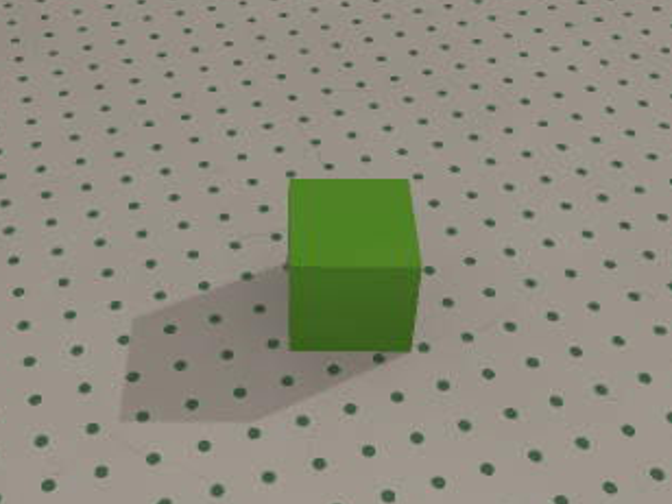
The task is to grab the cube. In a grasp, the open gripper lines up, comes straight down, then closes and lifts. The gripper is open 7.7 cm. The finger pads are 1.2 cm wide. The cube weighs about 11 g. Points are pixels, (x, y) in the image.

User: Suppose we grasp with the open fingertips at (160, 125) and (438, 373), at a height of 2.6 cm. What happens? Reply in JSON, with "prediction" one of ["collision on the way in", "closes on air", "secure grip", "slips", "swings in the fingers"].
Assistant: {"prediction": "closes on air"}
